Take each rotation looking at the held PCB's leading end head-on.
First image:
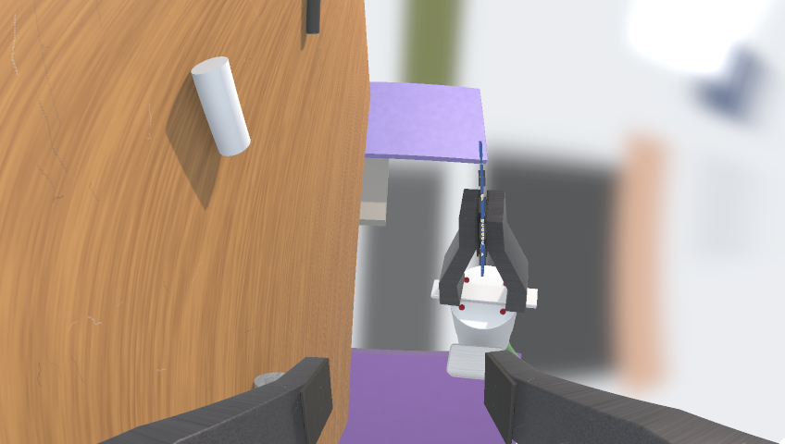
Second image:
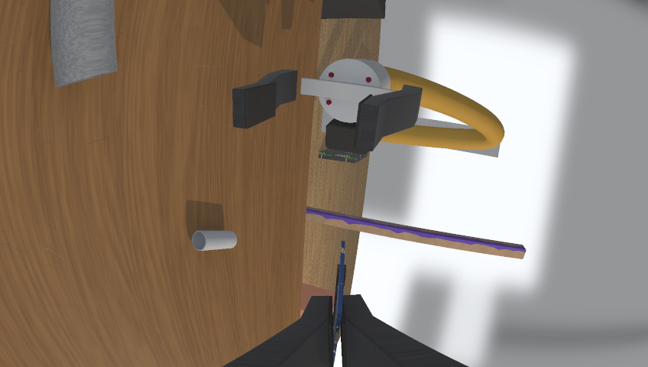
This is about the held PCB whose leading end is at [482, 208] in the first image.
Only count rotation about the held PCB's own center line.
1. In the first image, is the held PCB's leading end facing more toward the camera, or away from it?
Toward

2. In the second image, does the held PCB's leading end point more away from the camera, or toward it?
Away

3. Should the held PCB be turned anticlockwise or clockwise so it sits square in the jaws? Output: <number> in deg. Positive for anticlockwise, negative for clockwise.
-4
